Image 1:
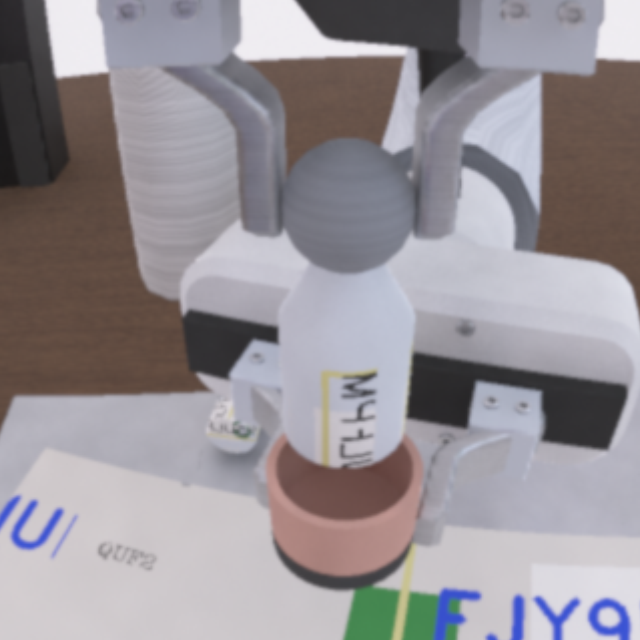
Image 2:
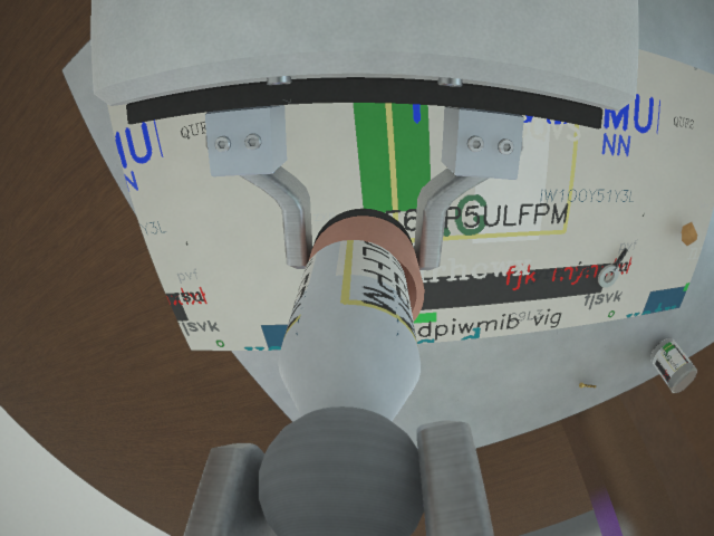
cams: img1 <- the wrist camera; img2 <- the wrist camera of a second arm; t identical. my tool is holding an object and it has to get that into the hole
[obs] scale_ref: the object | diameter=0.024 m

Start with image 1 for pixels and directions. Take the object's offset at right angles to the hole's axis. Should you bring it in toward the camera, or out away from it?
In toward the camera

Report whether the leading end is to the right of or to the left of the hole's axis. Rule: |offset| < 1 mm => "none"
none

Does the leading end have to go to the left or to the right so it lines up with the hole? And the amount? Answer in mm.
0 mm
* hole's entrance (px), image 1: [344, 466]
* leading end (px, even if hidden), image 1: [344, 425]
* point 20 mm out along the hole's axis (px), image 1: [346, 392]
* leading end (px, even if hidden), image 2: [353, 286]
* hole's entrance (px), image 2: [362, 297]
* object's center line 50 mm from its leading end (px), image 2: [342, 499]
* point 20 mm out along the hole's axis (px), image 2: [362, 352]
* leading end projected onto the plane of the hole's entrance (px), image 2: [354, 275]
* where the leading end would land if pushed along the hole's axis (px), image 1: [343, 441]

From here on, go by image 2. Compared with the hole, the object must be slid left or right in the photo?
Right
